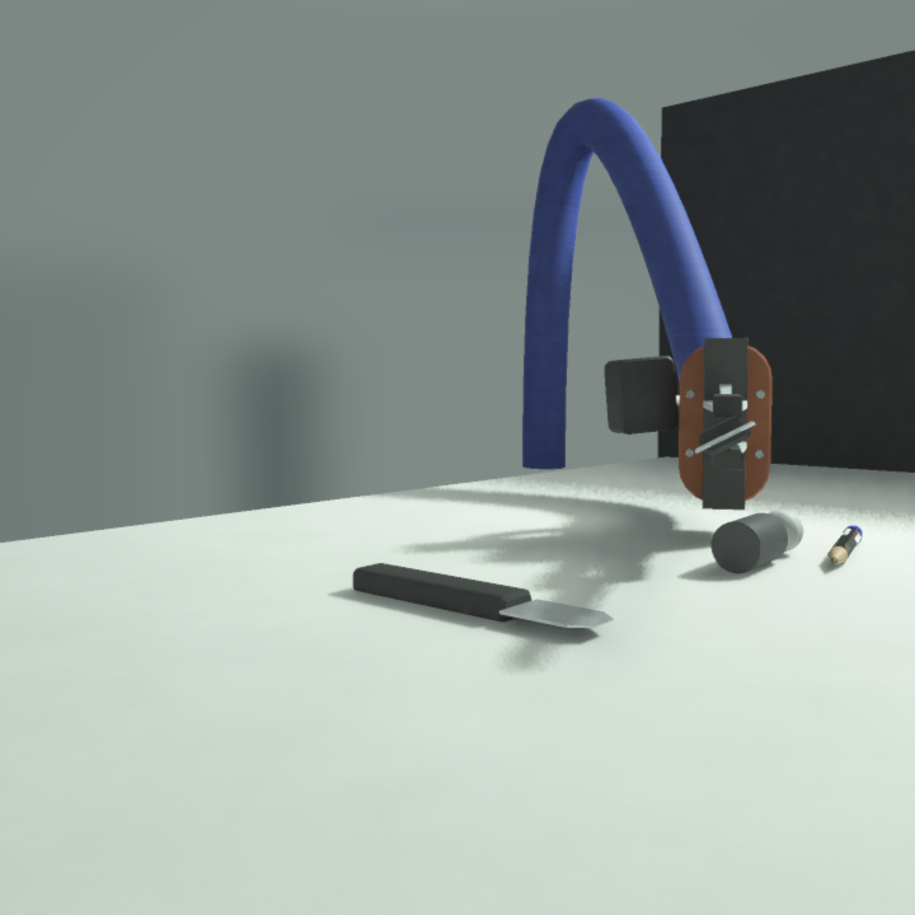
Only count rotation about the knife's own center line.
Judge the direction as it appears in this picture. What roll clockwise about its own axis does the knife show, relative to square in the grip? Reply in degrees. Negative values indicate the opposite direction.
-28
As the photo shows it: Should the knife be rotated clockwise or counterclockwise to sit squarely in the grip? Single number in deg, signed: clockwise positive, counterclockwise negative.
28
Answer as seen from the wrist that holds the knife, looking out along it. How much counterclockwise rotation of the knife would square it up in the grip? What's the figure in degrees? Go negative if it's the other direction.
28
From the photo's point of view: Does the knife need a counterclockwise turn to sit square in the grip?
no
